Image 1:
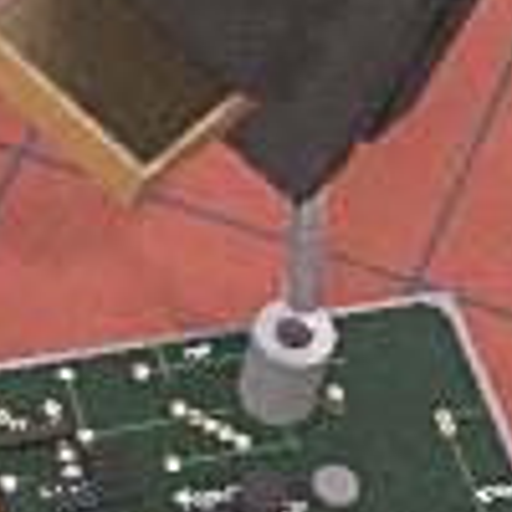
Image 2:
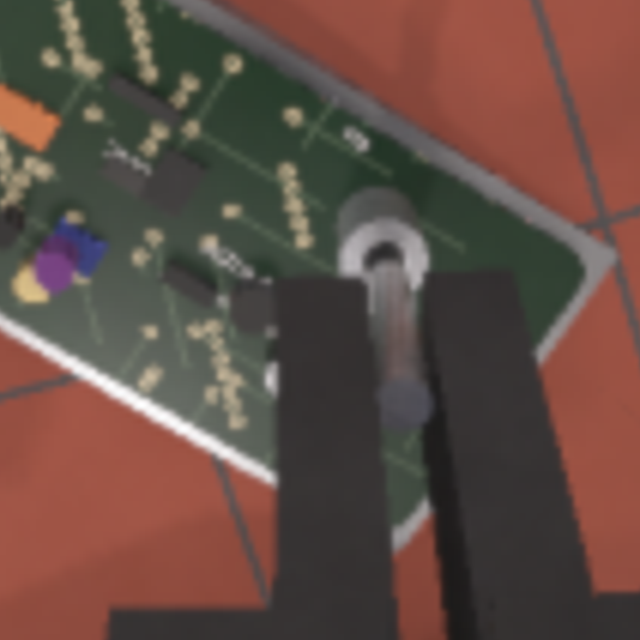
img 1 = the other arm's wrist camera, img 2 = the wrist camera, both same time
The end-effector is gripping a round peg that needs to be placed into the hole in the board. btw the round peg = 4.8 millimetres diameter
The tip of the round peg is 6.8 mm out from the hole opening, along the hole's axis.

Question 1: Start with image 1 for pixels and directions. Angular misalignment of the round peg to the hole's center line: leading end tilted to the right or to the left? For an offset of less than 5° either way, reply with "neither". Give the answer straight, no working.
Right
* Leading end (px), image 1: x=303, y=300
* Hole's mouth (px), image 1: x=294, y=332
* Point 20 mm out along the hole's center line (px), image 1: x=322, y=235
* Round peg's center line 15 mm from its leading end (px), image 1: x=306, y=219
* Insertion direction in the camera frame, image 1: [-0.15, 0.59, 0.79]
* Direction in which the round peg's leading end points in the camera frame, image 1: [0.00, 0.65, 0.76]
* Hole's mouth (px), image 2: x=384, y=261
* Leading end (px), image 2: x=388, y=281
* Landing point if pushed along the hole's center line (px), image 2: x=384, y=261
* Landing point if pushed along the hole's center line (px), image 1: x=294, y=332
